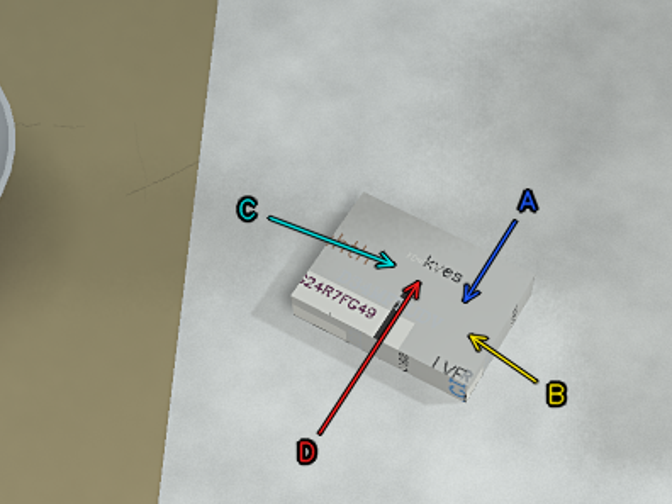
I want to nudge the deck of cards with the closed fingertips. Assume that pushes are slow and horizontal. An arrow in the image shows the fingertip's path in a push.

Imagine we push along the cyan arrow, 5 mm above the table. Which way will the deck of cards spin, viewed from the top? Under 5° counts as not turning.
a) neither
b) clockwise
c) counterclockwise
b
